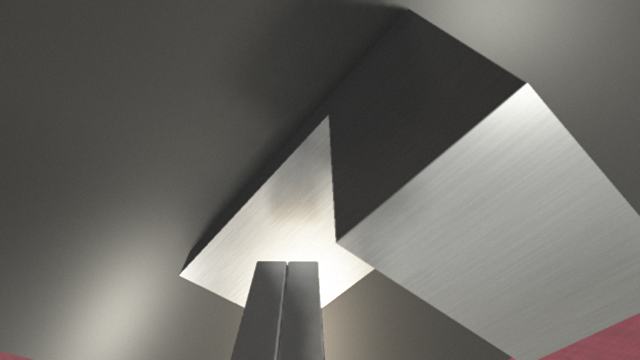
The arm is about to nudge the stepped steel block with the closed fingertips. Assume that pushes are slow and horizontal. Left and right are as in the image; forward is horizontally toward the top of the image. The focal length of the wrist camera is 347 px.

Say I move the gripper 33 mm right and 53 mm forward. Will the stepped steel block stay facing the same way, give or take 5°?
No.
